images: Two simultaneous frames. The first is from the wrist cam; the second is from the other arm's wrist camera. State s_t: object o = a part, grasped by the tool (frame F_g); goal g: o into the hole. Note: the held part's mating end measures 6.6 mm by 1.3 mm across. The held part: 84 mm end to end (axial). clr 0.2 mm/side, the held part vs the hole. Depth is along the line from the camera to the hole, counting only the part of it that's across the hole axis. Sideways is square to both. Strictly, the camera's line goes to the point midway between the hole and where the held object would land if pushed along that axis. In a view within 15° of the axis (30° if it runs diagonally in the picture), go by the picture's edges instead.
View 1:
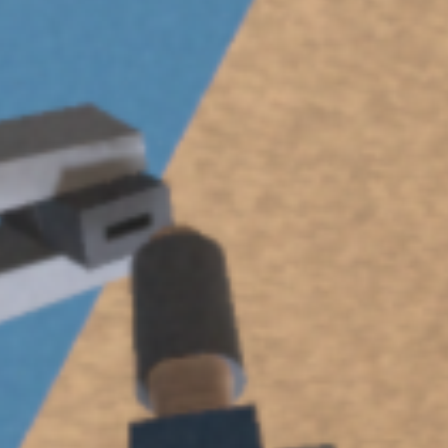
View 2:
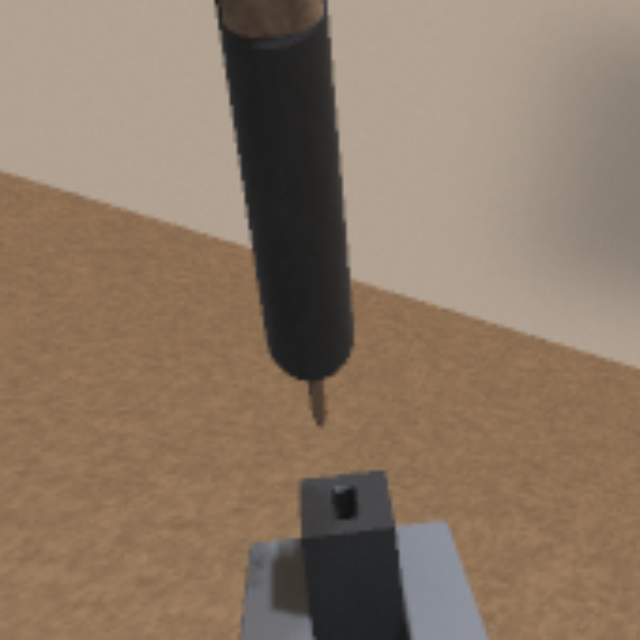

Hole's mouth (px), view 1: (129, 226)
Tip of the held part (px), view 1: (174, 226)
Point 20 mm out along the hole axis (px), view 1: (211, 268)
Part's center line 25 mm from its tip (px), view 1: (182, 308)
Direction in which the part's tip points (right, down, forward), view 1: [-0.12, -0.39, 0.91]
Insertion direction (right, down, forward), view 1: [-0.59, -0.27, 0.76]
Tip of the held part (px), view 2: (319, 416)
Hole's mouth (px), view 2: (345, 502)
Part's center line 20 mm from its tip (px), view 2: (301, 257)
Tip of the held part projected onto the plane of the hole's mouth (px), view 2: (329, 493)
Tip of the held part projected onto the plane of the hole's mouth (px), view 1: (143, 211)

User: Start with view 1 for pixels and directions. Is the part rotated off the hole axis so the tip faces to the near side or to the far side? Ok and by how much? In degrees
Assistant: 23° to the far side

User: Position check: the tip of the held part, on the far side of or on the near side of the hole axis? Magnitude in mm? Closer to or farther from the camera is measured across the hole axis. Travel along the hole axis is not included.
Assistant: 1.0 mm to the far side

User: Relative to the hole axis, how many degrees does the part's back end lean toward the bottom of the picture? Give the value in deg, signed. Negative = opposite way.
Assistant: 19

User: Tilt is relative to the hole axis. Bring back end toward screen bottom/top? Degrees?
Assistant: Toward screen top, 19°

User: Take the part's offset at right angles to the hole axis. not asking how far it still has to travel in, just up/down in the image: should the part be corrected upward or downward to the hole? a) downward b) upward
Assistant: a

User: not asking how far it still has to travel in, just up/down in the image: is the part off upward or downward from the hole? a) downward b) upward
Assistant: b

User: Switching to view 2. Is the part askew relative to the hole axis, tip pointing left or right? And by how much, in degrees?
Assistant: 0°
